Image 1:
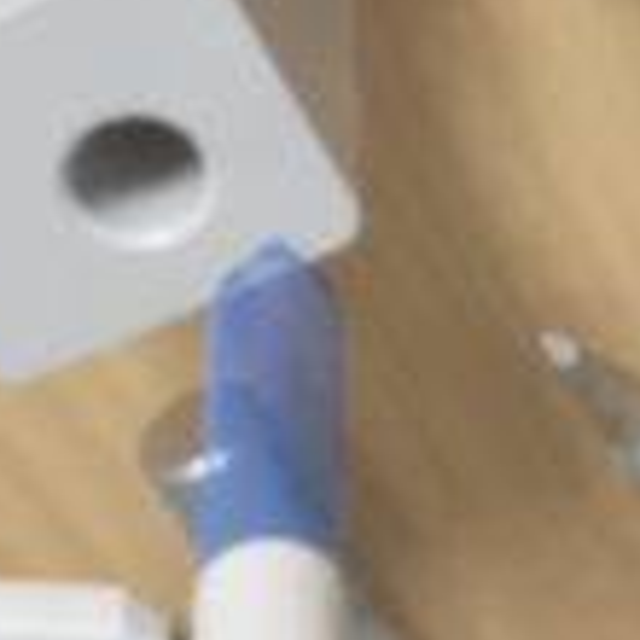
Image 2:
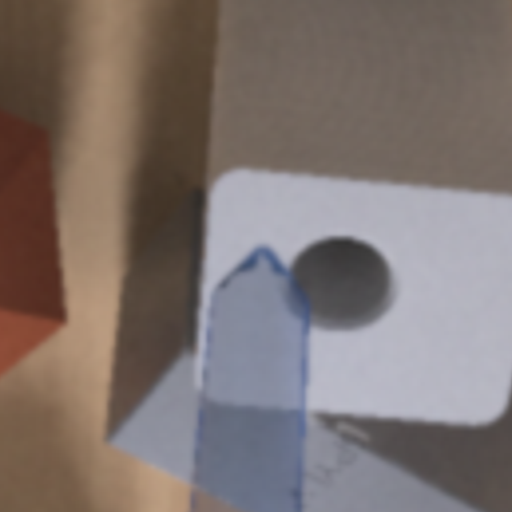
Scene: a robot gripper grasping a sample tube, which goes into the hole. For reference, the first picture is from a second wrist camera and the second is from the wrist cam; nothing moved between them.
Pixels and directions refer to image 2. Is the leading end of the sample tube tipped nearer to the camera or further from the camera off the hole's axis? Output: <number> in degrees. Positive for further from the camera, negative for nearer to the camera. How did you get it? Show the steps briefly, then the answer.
Leading end at (263, 254)
30 mm back along its center line: (251, 436)
If it were straight, that would be at (260, 428)
The difference has a component of 8.7 px further from the camera
At about 7.6 px/mm, that's 8.7 / 7.6 = 1.1 mm
Its rear end leans asin(1.1 / 30) = 2° that way, so its leading end points nearer to the camera
Final answer: -2

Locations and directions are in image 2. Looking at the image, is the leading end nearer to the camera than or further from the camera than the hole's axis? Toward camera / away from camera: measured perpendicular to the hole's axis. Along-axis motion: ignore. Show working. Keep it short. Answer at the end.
Image 2: leading end at (263, 254), hole at (340, 283)
Image 1: leading end at (276, 252), hole at (137, 182)
Let g be the gap along the axis, d the offset away from image 2's camera, and s the offset to the right in image 2
s ≈ -8.7 mm
In image 2 it looks -3.4 mm out along the axis: 0.58 g + 0.81 d + 0.03 s = -3.4
In image 1 it looks 4.8 mm out along the axis: 0.55 g - 0.63 d + 0.55 s = 4.8
Solving: g = 7.1 mm, d = -9.0 mm
Final answer: Nearer

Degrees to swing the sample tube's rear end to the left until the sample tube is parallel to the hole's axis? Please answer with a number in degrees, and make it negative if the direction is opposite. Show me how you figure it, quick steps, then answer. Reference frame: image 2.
Leading end at (263, 254)
30 mm back along its center line: (251, 436)
If it were straight, that would be at (260, 428)
The difference has a component of 9.5 px to the left
At about 10.02 px/mm, that's 9.5 / 10.02 = 0.9 mm
Its rear end leans asin(0.9 / 30) = 2° that way, so its leading end points to the right
Final answer: -2
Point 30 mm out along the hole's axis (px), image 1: (115, 394)
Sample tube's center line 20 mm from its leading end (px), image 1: (274, 386)
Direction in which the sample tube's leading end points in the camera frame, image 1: [-0.07, -0.64, 0.77]
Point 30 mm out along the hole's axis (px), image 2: (345, 449)
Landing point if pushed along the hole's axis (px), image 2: (264, 219)
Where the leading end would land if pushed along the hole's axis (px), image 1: (277, 206)

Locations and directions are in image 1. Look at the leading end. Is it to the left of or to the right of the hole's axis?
Right

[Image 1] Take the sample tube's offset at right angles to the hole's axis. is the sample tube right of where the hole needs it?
yes

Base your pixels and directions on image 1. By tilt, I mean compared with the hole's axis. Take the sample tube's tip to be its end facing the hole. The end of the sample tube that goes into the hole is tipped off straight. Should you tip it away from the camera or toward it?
toward

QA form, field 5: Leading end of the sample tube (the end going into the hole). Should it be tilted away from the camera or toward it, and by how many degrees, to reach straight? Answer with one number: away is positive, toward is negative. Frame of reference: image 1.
-3°
